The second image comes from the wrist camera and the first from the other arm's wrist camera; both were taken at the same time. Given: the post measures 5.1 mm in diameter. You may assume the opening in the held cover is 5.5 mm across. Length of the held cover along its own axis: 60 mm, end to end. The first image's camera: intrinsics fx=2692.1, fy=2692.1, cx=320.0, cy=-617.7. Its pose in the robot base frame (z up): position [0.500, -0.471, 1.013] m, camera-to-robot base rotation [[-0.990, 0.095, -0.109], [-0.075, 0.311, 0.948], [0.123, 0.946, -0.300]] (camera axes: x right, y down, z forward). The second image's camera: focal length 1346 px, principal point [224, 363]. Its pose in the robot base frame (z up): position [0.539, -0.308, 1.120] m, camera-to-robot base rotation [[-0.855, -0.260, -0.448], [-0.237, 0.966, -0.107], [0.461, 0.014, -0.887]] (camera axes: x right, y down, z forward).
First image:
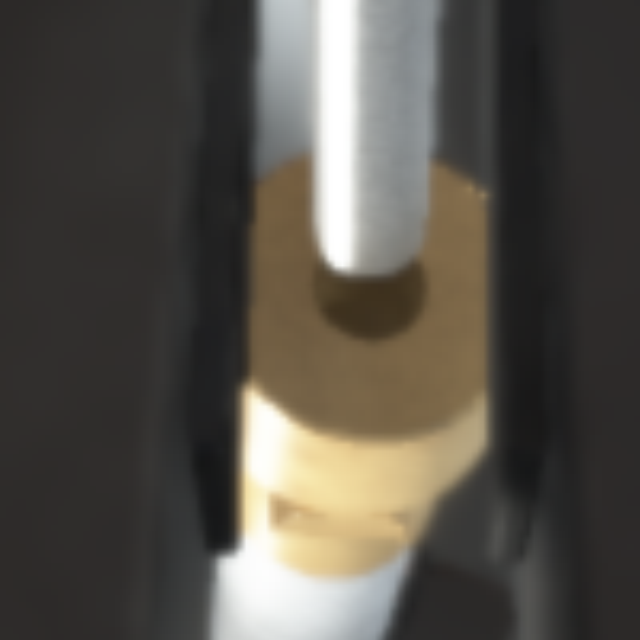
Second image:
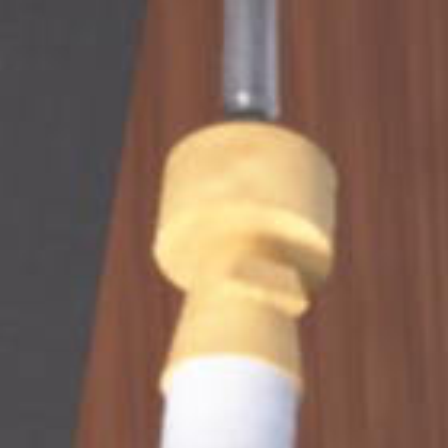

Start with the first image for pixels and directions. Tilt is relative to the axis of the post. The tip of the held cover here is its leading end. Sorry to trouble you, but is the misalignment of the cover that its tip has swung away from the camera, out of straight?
Yes

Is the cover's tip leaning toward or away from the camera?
It's leaning away from the camera.
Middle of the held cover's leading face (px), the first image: [369, 285]
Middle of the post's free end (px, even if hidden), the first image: [370, 228]
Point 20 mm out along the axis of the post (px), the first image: [369, 390]
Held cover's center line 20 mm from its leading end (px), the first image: [332, 457]
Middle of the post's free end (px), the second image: [250, 118]
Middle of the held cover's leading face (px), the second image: [250, 177]
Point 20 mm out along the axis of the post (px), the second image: [249, 315]
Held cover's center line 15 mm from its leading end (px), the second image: [238, 320]
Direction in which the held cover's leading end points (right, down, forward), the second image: [0.08, -0.86, 0.51]
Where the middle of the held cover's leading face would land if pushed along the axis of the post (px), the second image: [250, 118]
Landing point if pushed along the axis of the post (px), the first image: [370, 229]
